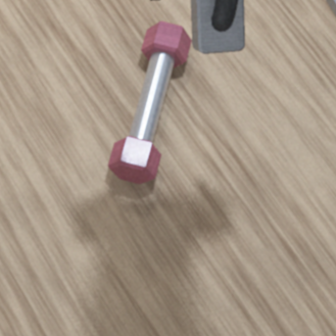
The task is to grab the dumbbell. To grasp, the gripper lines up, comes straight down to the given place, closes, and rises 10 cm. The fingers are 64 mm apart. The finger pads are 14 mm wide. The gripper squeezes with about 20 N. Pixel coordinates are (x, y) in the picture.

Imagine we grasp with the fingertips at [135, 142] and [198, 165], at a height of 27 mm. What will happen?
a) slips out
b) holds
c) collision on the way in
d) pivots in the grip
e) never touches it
c
